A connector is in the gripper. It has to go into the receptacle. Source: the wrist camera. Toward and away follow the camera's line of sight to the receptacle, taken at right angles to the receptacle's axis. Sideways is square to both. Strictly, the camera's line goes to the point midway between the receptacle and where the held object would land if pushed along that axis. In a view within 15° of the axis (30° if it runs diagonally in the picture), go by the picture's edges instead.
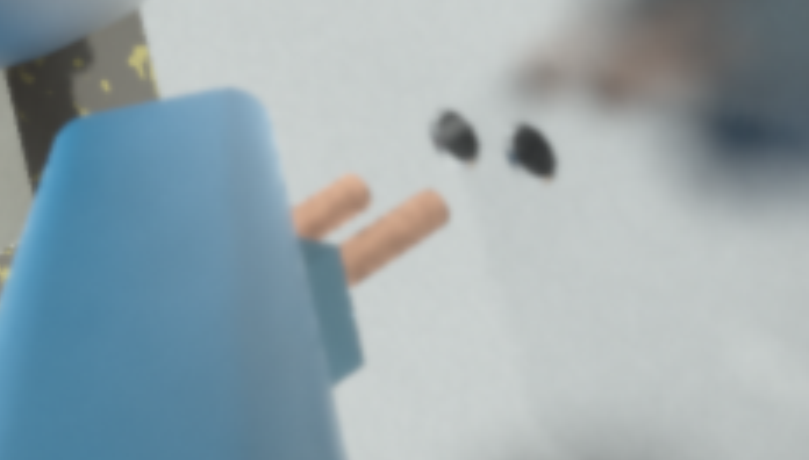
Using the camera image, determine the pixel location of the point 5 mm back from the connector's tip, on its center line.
(327,243)
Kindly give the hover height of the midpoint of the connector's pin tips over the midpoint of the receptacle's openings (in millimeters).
6.6
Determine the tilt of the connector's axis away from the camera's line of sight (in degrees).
50
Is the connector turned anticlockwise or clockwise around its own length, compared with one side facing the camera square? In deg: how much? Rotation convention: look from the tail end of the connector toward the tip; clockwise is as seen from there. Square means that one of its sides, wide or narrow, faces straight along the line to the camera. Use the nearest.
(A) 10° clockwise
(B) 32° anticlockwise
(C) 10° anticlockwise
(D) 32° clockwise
D
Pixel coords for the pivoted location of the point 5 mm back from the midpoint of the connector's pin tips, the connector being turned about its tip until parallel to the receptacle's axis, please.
(325,243)
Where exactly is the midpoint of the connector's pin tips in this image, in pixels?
(394,200)
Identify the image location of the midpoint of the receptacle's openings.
(491,147)
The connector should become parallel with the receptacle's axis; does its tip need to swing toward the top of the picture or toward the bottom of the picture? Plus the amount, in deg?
1° down
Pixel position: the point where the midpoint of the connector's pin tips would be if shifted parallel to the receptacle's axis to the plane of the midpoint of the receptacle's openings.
(481,145)
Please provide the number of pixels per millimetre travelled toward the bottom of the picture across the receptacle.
20.0
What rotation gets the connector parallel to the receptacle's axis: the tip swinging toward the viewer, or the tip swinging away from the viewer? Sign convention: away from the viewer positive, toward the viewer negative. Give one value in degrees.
-2
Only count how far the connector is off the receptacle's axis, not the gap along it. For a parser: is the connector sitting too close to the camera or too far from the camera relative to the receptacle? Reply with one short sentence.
It is too far from the camera.
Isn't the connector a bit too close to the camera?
No
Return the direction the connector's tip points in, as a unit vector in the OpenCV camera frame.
[0.69, -0.34, 0.64]
